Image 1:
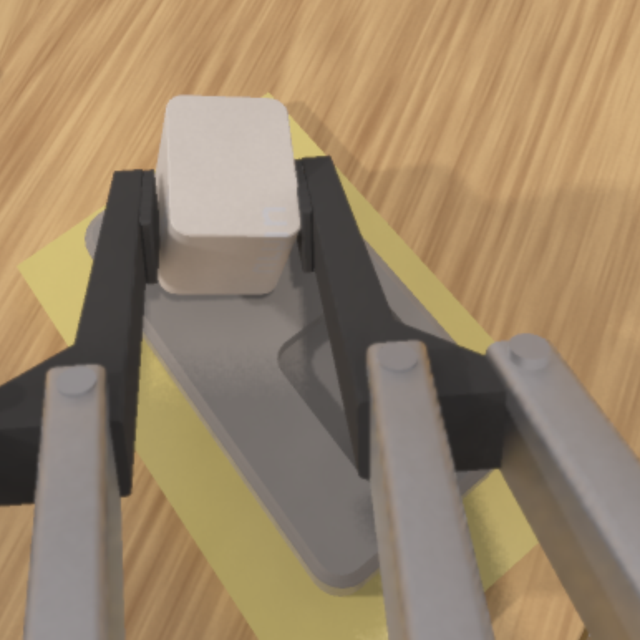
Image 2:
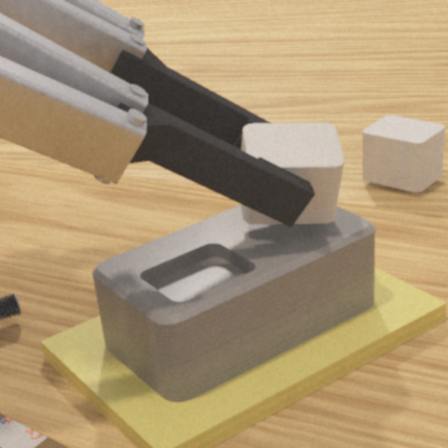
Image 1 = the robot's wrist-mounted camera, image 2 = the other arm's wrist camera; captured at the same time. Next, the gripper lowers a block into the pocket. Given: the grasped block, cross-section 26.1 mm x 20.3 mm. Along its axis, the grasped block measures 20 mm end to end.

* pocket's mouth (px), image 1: (370, 380)
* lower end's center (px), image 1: (214, 225)
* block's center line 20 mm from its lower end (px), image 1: (232, 162)
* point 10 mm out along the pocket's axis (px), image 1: (373, 365)
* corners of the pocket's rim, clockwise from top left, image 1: (268, 354), (366, 279), (477, 408), (375, 494)
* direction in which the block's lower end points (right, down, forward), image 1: [-0.15, 0.61, 0.78]
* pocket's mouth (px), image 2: (197, 270)
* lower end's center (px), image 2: (285, 201)
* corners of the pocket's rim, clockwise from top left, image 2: (134, 274), (214, 240), (261, 267), (178, 304)
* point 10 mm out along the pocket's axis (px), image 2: (193, 238)
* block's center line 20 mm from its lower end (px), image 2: (292, 144)
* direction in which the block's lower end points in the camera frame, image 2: [-0.01, 0.70, 0.71]
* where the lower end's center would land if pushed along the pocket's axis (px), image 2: (286, 221)
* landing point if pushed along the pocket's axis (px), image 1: (218, 238)
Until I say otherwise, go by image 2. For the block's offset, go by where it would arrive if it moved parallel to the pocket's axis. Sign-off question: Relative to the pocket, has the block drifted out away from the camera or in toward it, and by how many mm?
Out away from the camera, 25 mm
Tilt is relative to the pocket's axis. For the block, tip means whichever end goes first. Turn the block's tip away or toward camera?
toward
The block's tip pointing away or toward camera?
away
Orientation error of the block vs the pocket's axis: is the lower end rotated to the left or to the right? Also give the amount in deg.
left, 7 deg
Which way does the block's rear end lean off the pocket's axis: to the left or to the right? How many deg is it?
right, 7 deg
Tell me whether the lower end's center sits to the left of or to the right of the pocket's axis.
right
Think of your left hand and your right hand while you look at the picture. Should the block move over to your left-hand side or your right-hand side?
It should move over to the left-hand side.
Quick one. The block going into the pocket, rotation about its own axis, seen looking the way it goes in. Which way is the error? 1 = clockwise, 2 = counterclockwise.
1
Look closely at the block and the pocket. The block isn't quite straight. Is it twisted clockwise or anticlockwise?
clockwise
